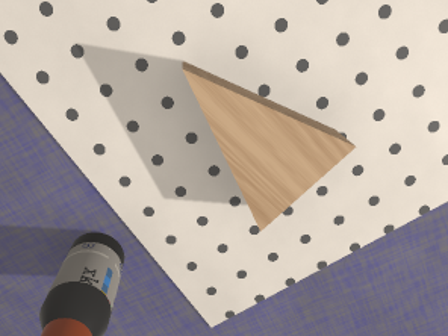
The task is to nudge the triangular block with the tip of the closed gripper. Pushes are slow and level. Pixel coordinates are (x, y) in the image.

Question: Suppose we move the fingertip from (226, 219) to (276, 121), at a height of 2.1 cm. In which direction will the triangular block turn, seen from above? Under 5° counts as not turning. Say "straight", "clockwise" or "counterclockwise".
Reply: counterclockwise
